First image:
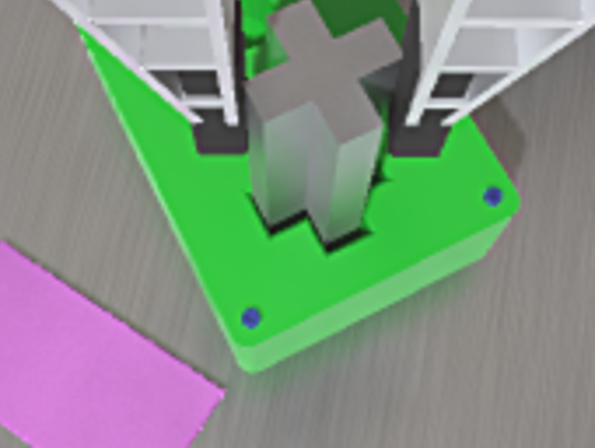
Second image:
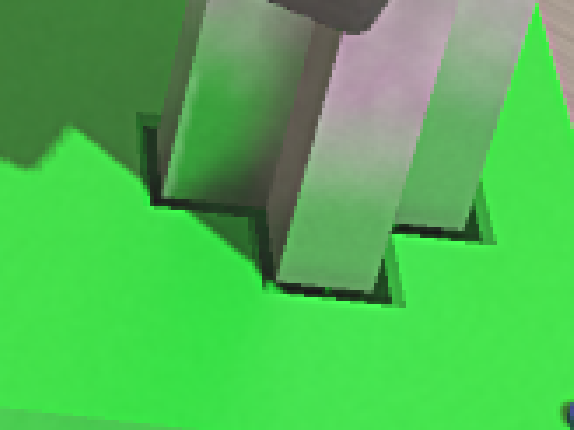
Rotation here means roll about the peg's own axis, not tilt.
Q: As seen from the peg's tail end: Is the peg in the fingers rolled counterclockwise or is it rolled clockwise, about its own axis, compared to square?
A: Counterclockwise
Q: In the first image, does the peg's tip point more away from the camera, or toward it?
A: Away
